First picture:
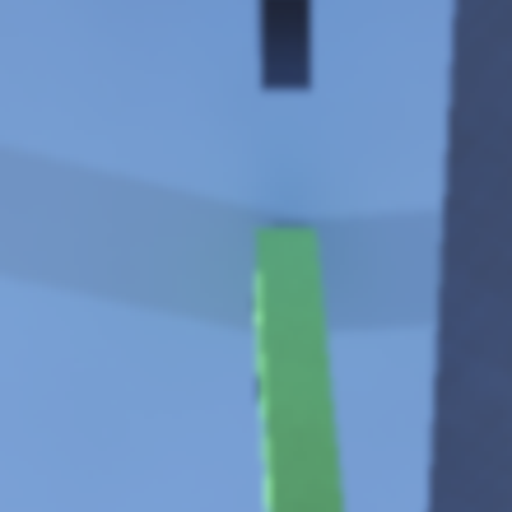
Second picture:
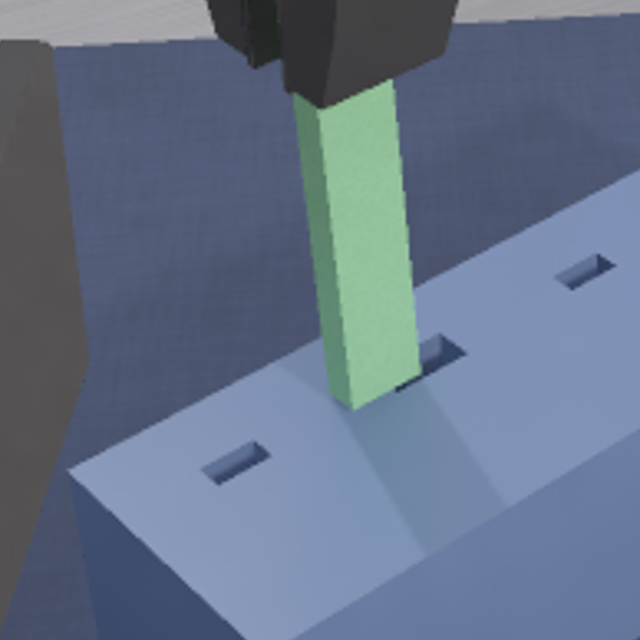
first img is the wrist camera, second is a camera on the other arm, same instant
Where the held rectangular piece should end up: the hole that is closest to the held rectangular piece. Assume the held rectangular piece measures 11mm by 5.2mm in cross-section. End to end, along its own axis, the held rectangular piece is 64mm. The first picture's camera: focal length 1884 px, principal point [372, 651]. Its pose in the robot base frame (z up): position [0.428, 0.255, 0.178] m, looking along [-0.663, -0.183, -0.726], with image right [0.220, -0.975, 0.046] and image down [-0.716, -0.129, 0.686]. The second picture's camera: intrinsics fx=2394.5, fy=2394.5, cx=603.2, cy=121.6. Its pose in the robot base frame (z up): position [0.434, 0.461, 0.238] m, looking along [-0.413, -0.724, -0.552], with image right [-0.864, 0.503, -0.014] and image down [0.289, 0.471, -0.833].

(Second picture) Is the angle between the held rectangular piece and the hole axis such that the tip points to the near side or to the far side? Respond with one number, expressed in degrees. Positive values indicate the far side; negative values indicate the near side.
-1.3
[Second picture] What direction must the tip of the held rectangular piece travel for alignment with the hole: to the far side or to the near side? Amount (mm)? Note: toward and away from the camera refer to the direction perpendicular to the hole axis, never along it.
Far side, 4.4 mm
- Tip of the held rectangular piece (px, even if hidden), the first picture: [286, 281]
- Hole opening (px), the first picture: [289, 350]
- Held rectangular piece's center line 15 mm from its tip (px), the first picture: [293, 381]
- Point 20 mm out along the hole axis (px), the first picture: [292, 490]
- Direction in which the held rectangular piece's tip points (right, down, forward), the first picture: [-0.07, -0.68, 0.72]
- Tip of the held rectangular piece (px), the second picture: [375, 386]
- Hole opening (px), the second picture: [419, 362]
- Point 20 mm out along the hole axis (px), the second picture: [410, 240]
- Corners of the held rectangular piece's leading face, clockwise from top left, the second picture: [335, 395], [395, 363], [414, 376], [354, 410]
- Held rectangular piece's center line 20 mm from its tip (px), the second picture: [361, 261]
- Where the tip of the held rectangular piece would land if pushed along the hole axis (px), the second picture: [375, 387]
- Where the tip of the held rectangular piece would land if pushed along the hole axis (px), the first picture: [286, 279]
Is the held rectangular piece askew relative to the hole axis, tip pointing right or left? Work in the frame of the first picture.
Left
